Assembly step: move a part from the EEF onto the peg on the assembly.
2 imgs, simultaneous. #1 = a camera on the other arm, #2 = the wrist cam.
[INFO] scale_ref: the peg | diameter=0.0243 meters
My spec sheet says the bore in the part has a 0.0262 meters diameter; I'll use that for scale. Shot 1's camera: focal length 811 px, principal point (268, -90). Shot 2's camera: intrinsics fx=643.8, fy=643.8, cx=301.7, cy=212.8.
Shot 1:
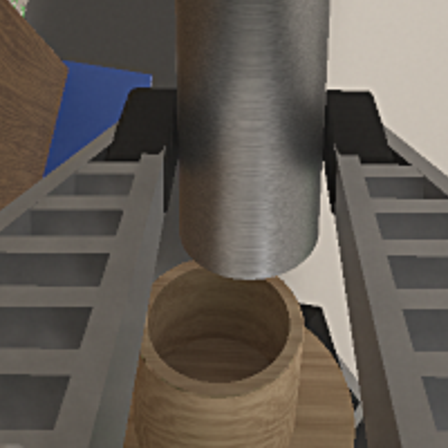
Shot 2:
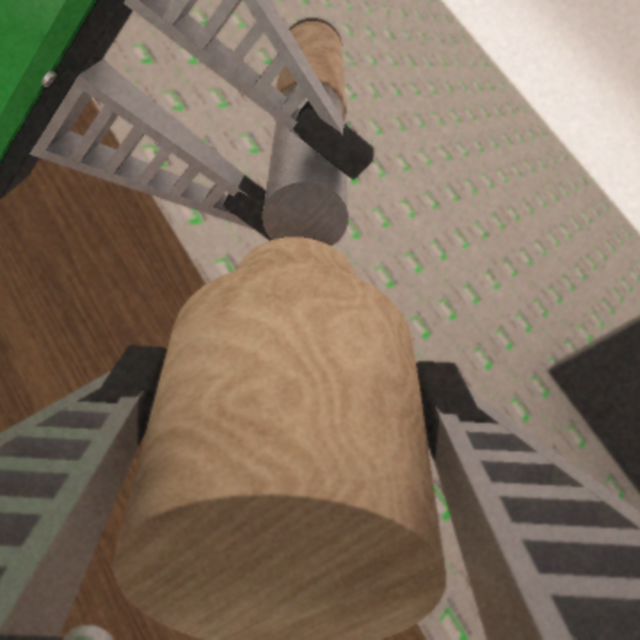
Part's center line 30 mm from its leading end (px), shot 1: (213, 433)

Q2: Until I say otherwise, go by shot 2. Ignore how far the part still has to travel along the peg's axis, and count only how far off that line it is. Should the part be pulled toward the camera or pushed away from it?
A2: pulled

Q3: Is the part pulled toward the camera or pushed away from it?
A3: pushed
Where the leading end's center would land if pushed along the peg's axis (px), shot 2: (298, 233)
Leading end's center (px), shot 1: (219, 319)
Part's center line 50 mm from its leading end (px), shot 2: (286, 460)

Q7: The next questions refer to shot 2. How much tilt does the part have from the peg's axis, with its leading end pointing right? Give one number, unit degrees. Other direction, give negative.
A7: 0

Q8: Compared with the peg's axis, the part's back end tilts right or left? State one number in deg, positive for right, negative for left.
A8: 0

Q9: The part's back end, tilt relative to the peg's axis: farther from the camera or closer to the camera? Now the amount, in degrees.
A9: Farther, 3°

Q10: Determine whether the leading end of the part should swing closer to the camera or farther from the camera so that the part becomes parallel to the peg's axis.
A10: Farther
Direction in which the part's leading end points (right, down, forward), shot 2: [0.03, -0.59, 0.81]
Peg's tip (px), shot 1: (249, 226)
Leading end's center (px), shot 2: (295, 284)
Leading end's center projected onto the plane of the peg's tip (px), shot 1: (219, 220)
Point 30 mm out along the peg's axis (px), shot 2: (302, 288)
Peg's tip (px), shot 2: (305, 219)

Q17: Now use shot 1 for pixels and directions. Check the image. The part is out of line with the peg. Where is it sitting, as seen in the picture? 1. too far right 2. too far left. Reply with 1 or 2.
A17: 2
